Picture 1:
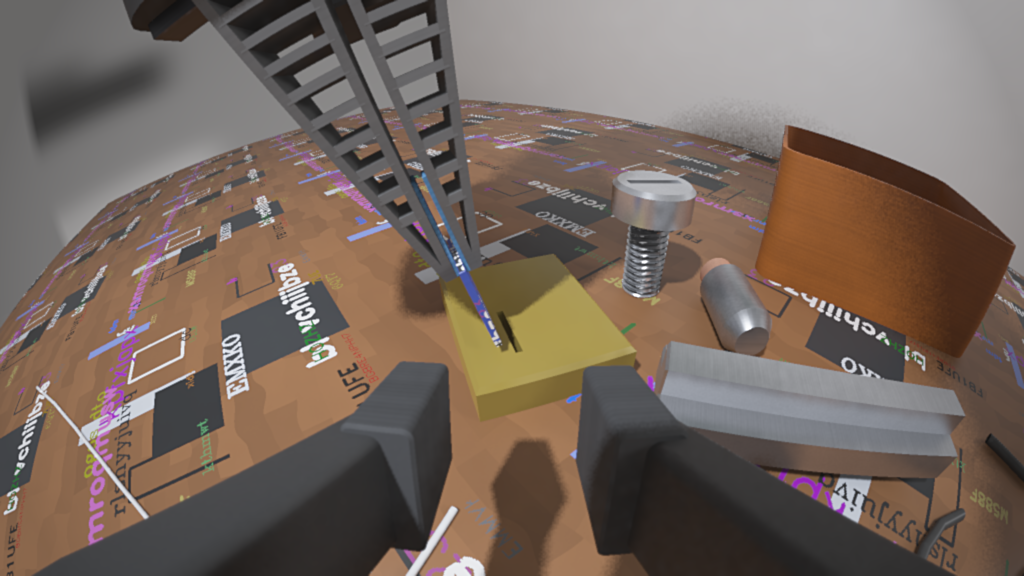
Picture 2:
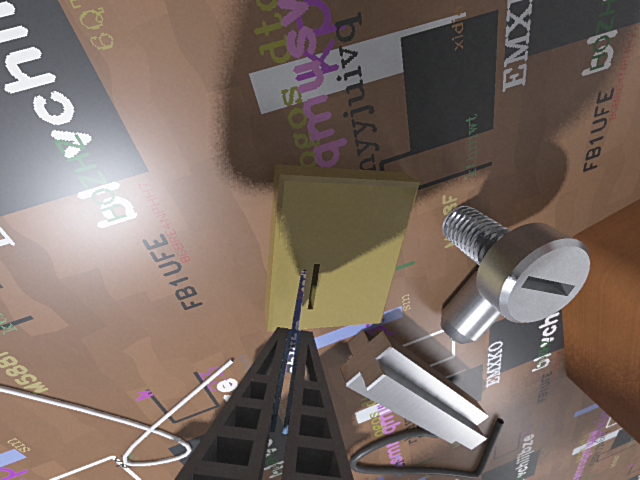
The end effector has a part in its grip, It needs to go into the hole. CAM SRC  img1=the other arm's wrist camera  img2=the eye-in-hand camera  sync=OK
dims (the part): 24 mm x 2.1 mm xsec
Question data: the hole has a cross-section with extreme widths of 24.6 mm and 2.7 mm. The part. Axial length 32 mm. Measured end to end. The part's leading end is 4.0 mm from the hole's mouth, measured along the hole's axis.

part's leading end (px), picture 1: [490, 325]
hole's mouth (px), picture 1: [508, 330]
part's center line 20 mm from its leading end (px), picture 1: [469, 282]
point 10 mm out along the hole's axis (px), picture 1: [507, 308]
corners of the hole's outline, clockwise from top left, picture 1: [496, 312], [502, 310], [523, 351], [515, 353]
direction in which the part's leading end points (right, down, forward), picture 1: [0.31, 0.75, 0.58]
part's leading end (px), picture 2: [301, 293]
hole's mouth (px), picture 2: [313, 287]
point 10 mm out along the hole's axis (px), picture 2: [319, 301]
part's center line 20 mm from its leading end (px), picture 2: [296, 324]
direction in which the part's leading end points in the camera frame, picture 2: [0.04, -0.43, 0.90]
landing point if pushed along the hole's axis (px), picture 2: [299, 287]
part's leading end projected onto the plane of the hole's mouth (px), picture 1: [491, 333]

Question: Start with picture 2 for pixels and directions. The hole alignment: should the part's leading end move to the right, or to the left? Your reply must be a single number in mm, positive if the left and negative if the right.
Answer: -5.9

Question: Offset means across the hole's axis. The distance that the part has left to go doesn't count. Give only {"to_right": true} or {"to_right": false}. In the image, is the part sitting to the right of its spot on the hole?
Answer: {"to_right": false}

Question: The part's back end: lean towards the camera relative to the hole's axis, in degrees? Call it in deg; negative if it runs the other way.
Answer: +7

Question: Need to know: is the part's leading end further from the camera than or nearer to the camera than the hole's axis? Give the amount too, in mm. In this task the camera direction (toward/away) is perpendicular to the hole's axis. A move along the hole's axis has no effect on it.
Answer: nearer, 2.7 mm

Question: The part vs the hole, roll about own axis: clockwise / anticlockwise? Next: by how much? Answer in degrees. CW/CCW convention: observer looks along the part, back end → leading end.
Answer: 0°
